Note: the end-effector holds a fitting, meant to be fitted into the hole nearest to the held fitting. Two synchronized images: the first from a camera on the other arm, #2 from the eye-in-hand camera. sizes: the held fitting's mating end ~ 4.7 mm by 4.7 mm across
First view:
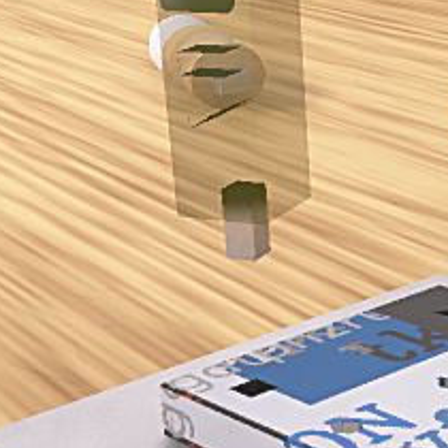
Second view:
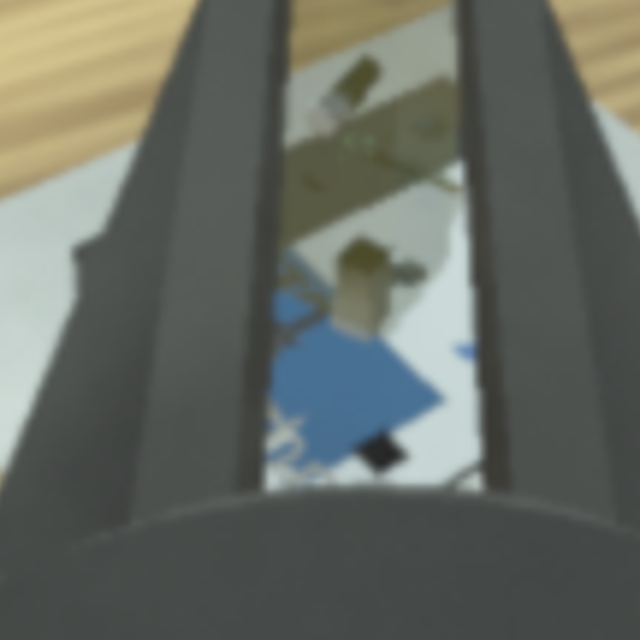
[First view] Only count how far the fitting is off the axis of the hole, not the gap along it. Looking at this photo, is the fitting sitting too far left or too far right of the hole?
It's sitting too far right.
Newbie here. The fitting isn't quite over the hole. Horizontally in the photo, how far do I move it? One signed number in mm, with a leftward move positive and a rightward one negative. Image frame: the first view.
+0.9 mm
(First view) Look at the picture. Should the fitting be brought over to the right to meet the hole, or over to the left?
left
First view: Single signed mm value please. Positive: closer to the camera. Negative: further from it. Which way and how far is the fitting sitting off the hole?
-2.9
